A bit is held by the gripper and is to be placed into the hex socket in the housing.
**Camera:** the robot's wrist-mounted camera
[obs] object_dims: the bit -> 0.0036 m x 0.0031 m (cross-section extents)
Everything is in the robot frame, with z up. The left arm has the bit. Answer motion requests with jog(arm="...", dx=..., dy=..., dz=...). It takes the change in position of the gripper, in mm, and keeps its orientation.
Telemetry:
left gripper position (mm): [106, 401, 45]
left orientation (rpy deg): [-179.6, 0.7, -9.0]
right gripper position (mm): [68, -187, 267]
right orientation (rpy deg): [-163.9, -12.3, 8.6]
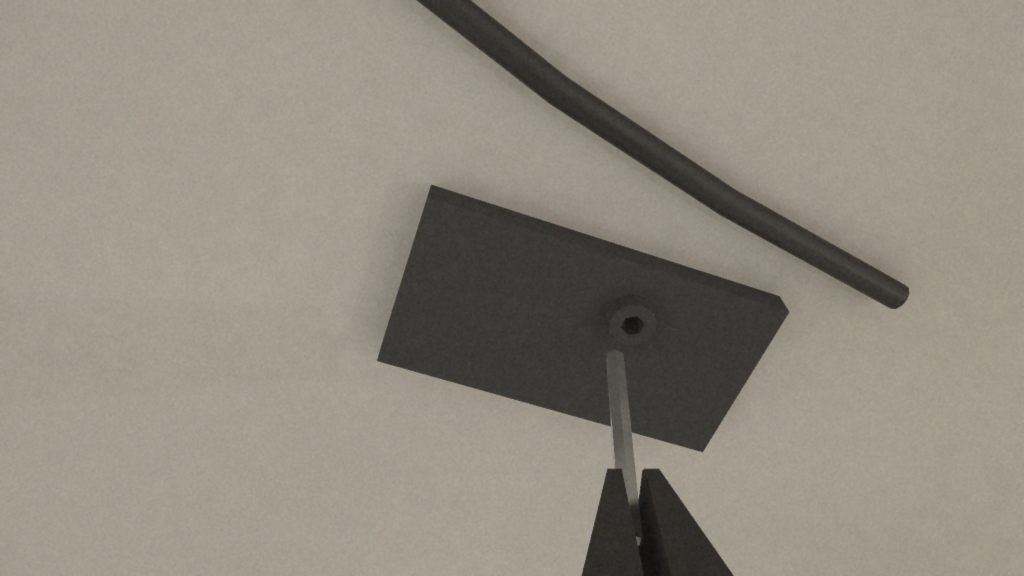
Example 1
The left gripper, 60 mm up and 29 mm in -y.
jog(arm="left", dx=0, dy=-29, dz=60)
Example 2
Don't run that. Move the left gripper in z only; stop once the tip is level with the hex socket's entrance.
jog(arm="left", dx=0, dy=0, dz=0)
